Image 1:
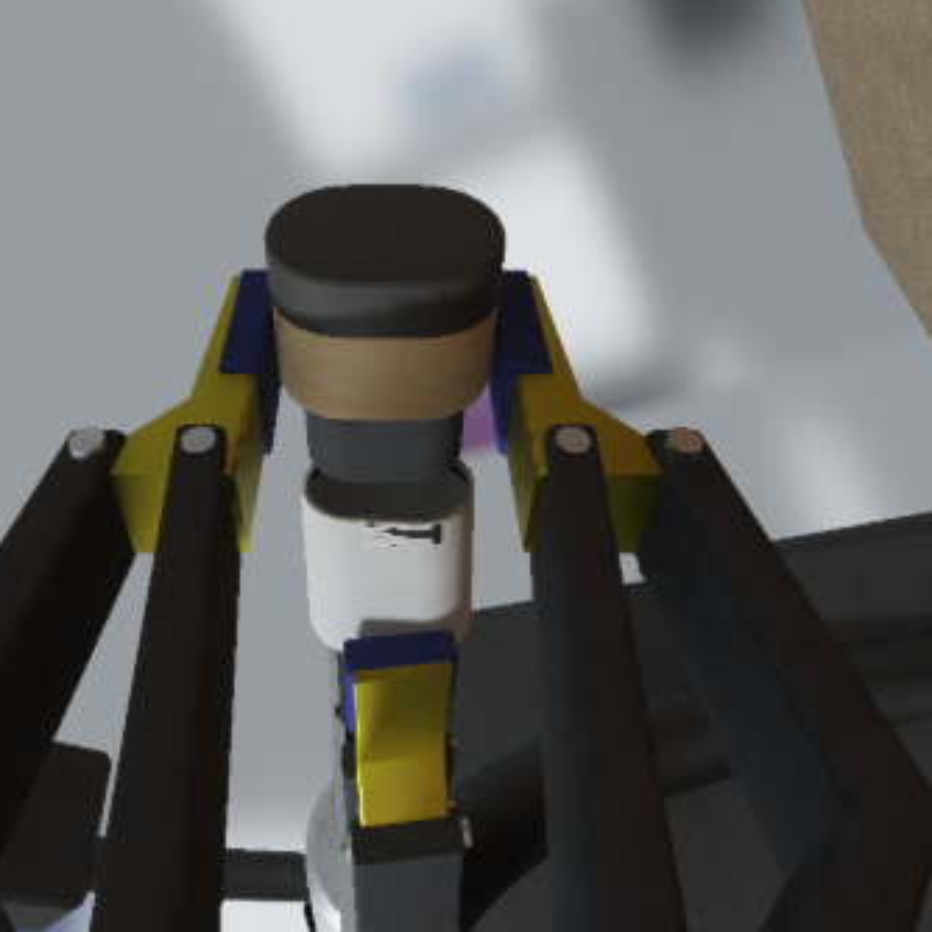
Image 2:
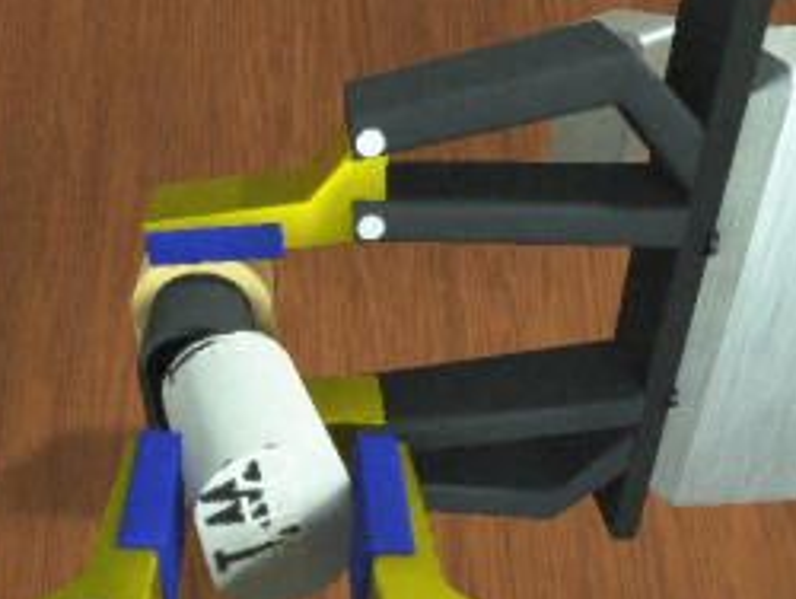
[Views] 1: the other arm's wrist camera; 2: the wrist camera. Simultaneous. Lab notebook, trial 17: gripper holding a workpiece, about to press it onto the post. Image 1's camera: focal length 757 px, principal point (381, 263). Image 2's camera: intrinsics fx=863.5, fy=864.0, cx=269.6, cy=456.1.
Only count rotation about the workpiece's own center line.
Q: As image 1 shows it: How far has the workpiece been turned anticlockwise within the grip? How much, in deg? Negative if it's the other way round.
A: -10
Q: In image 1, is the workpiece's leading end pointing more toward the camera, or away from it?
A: Toward
